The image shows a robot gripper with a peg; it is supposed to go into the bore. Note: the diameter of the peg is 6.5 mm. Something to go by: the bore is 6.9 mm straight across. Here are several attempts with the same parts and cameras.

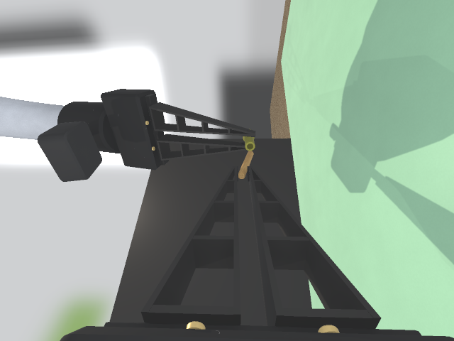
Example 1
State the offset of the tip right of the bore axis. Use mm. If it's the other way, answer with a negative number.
-0.5

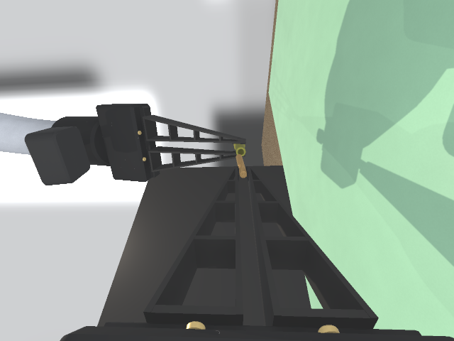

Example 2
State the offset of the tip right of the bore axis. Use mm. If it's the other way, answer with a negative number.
-3.2

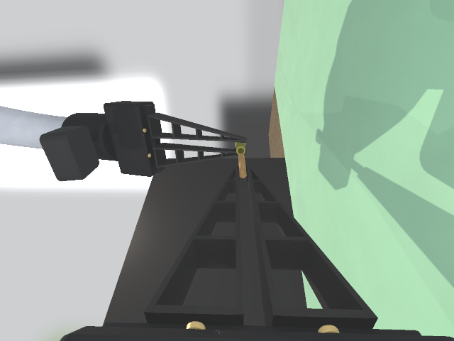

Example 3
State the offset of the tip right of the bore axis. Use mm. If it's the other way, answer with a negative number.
0.0
